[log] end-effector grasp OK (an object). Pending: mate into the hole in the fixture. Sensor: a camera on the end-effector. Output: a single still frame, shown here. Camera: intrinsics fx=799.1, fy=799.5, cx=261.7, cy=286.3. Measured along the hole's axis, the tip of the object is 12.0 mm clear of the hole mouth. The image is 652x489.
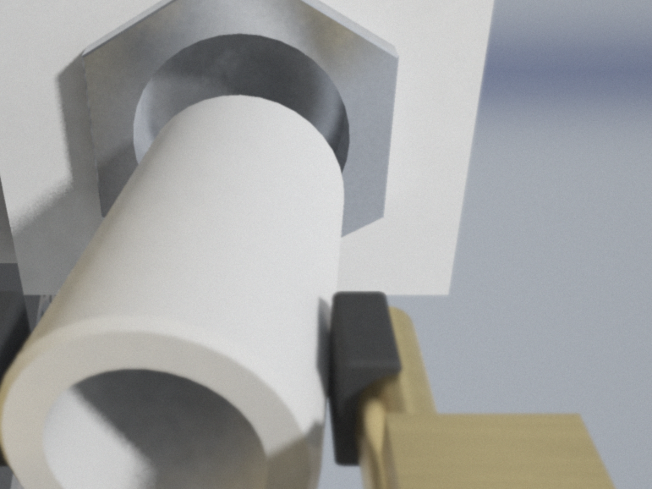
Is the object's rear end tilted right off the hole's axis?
no
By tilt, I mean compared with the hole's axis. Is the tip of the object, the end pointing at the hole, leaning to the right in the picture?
Yes
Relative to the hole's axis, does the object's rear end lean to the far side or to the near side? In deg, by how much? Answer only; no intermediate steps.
near side, 1 deg
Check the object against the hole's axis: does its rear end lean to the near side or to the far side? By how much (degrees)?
near side, 1 deg
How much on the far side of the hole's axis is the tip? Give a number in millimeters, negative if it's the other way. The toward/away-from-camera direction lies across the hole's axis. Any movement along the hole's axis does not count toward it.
4.7
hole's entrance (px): [241, 142]
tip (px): [242, 194]
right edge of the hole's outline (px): [348, 148]
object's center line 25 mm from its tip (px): [218, 265]
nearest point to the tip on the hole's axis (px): [240, 170]
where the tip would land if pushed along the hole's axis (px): [243, 165]
